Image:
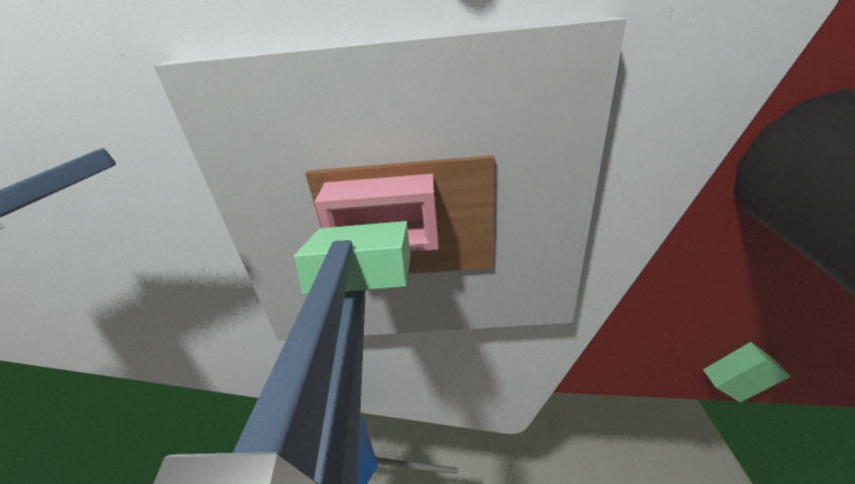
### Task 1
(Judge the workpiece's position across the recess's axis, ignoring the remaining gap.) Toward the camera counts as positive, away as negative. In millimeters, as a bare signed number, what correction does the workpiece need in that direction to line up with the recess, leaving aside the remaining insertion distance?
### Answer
2
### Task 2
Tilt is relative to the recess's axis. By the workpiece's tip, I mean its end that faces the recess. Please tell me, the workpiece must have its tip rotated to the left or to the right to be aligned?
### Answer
To the left.
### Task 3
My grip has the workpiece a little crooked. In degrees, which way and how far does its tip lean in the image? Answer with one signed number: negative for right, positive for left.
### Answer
-4°
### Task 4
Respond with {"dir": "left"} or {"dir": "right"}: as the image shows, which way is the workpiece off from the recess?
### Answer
{"dir": "left"}
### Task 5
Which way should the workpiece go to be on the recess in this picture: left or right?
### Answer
right
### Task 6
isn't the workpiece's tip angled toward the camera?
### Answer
no
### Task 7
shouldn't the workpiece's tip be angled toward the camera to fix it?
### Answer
yes
